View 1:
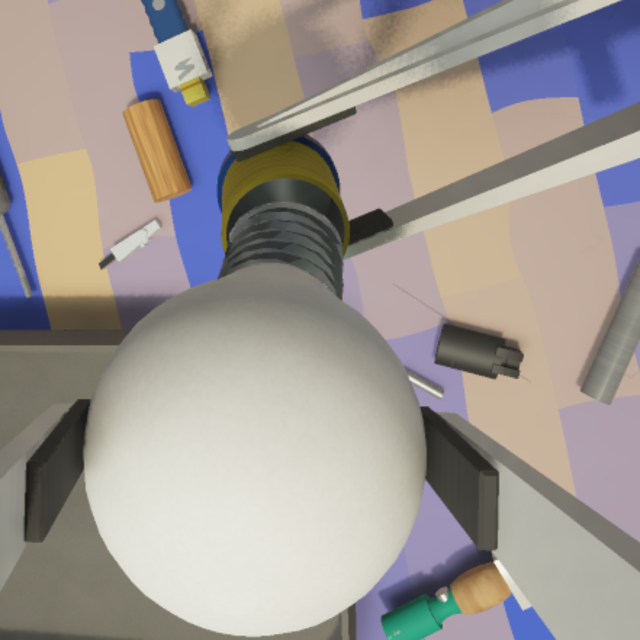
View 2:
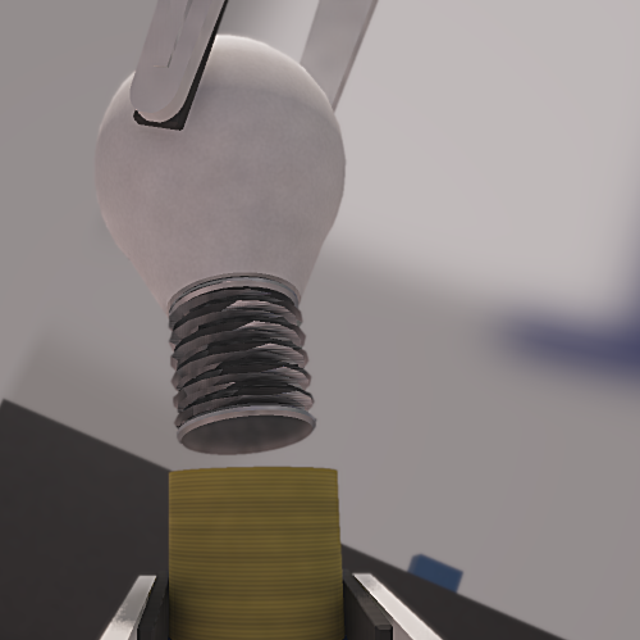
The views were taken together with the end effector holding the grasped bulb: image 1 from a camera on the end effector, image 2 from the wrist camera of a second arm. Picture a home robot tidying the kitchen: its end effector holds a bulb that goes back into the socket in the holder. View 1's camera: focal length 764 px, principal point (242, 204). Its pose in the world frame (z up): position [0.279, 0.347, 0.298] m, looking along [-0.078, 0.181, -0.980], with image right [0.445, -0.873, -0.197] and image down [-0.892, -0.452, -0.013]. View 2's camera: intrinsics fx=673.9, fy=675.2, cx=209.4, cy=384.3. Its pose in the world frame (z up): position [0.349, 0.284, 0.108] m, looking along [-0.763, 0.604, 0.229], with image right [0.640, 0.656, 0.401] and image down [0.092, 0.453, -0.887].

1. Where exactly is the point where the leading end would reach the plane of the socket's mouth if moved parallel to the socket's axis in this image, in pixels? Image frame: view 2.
(247, 472)
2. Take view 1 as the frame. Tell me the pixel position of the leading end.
(285, 250)
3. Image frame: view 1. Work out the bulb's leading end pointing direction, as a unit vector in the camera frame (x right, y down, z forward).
[0.14, -0.47, 0.87]
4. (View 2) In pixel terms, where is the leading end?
(246, 436)
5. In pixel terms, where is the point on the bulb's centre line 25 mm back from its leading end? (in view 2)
(233, 312)
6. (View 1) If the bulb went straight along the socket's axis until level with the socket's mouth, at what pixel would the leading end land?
(284, 238)
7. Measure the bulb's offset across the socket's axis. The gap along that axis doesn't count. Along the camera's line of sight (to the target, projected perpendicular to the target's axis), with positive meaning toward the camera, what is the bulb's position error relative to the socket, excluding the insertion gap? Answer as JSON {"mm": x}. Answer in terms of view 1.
{"mm": -1}
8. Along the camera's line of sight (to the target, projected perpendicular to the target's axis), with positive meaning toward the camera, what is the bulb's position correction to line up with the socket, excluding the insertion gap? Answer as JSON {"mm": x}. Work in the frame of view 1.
{"mm": 1}
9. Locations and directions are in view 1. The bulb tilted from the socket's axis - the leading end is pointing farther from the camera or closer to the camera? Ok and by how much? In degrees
6° closer
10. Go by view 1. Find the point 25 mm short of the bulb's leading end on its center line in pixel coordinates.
(274, 318)
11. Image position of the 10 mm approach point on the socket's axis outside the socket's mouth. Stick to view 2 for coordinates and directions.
(251, 415)
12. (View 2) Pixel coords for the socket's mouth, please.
(252, 472)
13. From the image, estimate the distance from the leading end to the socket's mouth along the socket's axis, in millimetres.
6
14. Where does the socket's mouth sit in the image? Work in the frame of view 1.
(285, 234)
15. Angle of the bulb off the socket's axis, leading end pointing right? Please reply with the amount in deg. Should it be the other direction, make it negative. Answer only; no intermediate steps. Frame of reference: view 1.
+9
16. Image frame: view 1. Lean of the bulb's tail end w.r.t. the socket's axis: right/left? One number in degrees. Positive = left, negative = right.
+9
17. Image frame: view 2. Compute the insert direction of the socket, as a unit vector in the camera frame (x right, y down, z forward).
[0.01, 0.98, -0.19]
